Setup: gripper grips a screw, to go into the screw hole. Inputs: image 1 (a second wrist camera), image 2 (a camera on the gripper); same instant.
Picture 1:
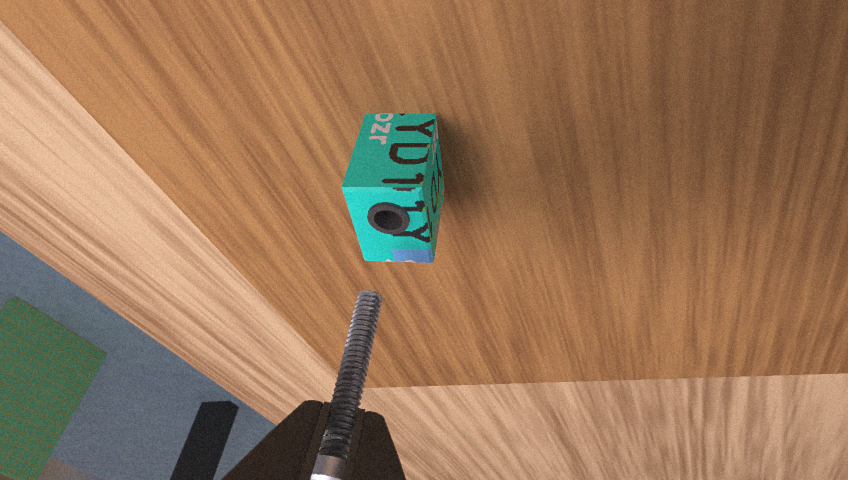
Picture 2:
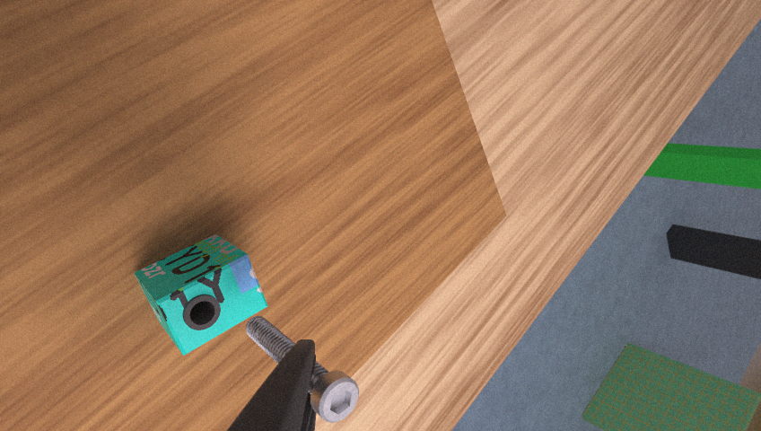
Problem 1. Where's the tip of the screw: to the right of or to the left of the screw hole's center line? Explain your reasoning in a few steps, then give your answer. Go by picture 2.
Tip at (255, 326), screw hole at (202, 313)
Gap along the axis ≈ 21.6 mm
Pushed straight in, it lands at (232, 305)
Its miss has a component of 31.0 px right
Scale that way ≈ 2.72 px/mm
Offset = 31.0 / 2.72 = 11.4 mm
Answer: right

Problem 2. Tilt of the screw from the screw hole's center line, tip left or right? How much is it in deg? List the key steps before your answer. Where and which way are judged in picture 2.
Tip at (255, 326)
50 mm back along its center line: (331, 392)
If it were straight, that would be at (331, 392)
The difference has a component of 0.0 px right
At about 3.44 px/mm, that's 0.0 / 3.44 = 0.0 mm
Its back end leans asin(0.0 / 50) = 0° that way
Answer: 0°

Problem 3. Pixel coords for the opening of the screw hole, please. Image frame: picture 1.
(388, 220)

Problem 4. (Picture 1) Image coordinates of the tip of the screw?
(370, 296)

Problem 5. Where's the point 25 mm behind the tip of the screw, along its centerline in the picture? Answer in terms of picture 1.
(352, 372)

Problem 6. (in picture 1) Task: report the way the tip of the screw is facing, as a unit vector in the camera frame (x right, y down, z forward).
[0.13, -0.76, 0.64]

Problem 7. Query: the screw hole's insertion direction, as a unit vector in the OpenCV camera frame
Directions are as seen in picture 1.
[0.13, -0.76, 0.64]

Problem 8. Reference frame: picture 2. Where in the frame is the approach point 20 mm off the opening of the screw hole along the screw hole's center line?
(221, 333)

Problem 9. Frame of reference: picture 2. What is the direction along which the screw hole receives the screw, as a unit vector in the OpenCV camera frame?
[-0.61, -0.18, 0.77]

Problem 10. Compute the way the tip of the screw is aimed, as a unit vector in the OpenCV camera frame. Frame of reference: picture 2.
[-0.61, -0.18, 0.77]

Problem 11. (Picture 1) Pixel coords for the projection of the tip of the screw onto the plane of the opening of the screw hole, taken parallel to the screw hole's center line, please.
(383, 242)
